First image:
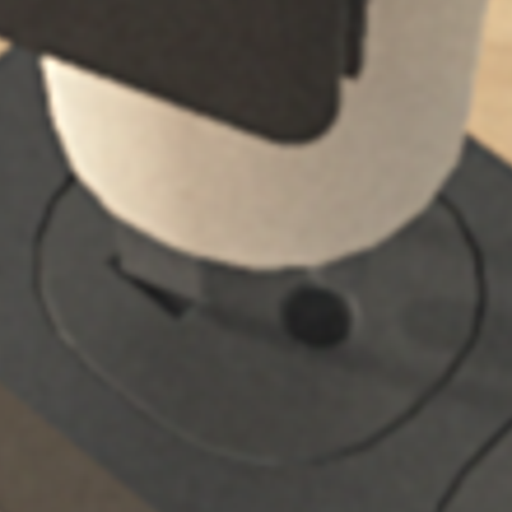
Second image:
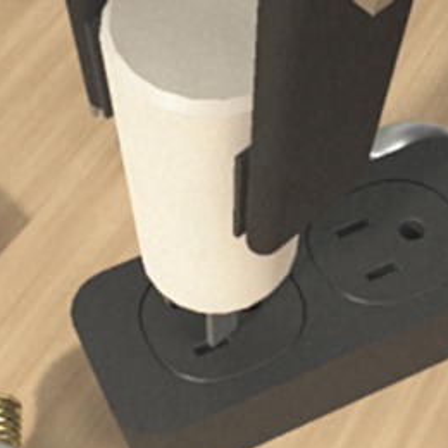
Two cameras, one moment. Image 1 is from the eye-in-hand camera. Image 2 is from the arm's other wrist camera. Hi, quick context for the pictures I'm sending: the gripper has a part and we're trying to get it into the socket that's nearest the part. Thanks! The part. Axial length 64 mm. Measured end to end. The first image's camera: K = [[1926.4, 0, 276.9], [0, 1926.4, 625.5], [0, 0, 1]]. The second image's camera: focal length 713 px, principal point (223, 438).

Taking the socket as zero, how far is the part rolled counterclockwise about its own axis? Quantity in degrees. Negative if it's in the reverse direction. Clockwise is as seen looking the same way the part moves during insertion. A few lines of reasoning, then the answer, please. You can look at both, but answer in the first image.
Across its lower end, its midline runs from (164, 196) to (366, 275)
Matched to the socket, that would run from (182, 172) to (348, 301)
So it's rolled about 18° counterclockwise
Final answer: +18
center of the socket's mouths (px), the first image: (261, 269)
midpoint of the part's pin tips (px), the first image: (264, 235)
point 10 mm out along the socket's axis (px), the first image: (269, 187)
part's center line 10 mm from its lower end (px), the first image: (263, 161)
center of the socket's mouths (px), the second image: (221, 311)
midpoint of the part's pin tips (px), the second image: (219, 299)
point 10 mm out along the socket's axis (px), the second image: (217, 281)
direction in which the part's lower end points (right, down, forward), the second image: [0.00, 0.32, 0.95]
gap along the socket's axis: 4.0 mm
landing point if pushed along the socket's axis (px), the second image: (220, 310)
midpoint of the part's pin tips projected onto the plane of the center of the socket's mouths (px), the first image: (261, 267)

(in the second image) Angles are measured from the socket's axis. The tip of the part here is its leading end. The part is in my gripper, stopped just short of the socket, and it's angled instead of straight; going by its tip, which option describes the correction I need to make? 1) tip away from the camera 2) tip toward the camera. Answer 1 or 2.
2
